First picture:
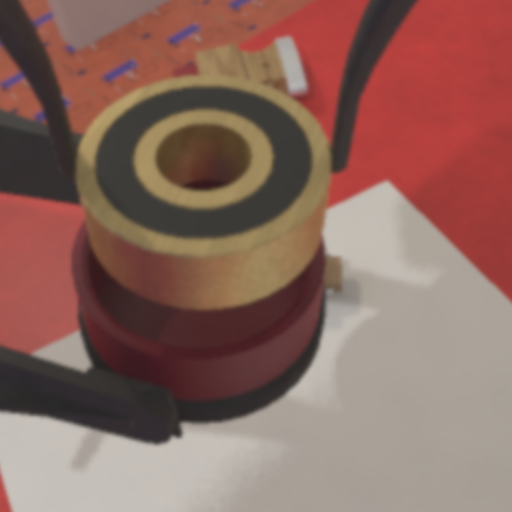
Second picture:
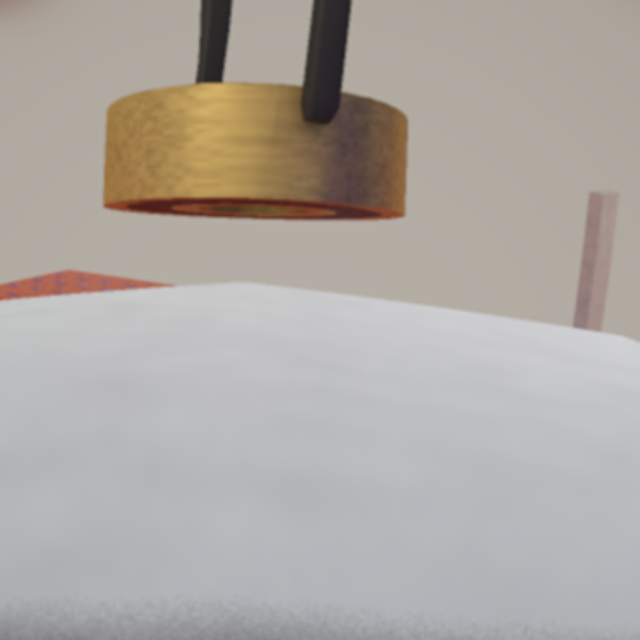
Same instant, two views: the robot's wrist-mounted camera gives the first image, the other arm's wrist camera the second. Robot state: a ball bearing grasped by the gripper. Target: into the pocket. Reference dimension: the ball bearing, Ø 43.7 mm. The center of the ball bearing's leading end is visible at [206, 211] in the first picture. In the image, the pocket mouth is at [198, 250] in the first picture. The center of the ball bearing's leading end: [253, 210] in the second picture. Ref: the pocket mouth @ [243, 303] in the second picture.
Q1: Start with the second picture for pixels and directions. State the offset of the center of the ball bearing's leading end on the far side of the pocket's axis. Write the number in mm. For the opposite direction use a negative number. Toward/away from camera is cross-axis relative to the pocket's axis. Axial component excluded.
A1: 2

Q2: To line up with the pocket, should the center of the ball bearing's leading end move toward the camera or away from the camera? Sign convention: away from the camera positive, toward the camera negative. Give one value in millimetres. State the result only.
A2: -2

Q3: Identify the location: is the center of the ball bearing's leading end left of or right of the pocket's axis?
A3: right

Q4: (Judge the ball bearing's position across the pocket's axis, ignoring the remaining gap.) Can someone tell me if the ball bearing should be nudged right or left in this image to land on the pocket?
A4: It should be nudged left.
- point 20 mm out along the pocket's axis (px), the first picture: [194, 180]
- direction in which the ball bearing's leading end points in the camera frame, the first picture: [0.01, 0.61, 0.79]
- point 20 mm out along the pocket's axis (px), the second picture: [248, 164]
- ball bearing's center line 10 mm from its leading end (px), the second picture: [256, 143]
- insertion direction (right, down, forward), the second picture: [-0.04, 0.98, 0.19]
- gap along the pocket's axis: 14 mm
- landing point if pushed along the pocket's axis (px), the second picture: [250, 302]
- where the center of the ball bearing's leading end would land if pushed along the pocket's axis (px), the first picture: [208, 257]
